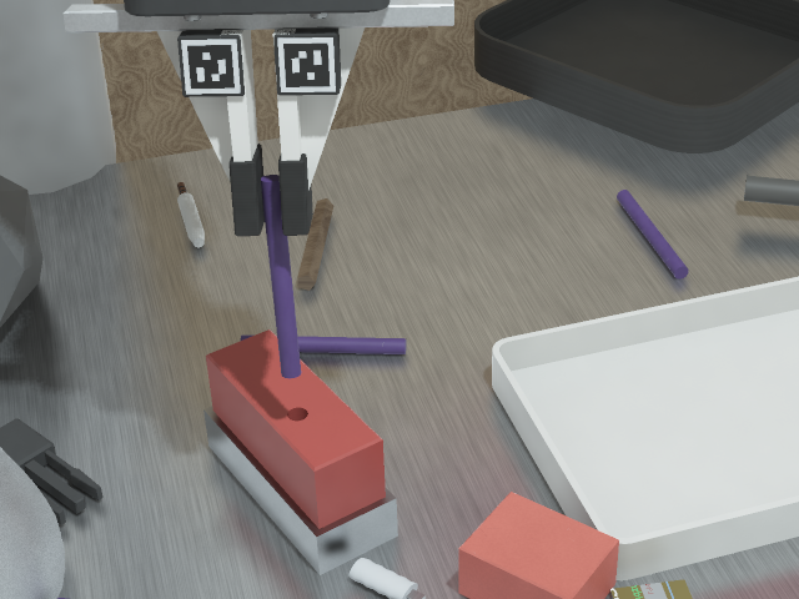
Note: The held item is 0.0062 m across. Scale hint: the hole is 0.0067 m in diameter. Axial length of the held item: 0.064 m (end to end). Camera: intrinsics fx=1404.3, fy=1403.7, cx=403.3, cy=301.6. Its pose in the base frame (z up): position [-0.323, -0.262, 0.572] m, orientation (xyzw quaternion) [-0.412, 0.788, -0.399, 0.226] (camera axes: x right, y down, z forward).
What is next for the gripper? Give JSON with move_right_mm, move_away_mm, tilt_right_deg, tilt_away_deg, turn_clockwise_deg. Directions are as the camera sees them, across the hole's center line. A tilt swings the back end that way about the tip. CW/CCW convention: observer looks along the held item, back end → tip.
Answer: {"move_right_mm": 0.8, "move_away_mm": 5.6, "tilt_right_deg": 0, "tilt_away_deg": -11, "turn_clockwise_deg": 0}

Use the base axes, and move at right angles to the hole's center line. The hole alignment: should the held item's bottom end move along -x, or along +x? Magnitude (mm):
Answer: +x, 4.6 mm

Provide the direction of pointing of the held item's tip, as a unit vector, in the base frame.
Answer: [-0.17, 0.08, -0.98]

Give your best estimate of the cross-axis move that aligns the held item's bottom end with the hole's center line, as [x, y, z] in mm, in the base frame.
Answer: [4.6, -3.2, 0.0]
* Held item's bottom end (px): (291, 373)
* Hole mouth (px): (297, 414)
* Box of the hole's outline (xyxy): [287, 407, 308, 421]
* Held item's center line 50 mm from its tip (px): (275, 223)
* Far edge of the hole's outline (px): (297, 407)
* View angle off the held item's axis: 63°
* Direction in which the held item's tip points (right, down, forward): [0.06, 0.91, 0.42]
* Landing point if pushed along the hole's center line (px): (296, 425)
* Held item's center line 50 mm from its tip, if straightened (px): (278, 237)
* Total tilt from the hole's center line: 11°
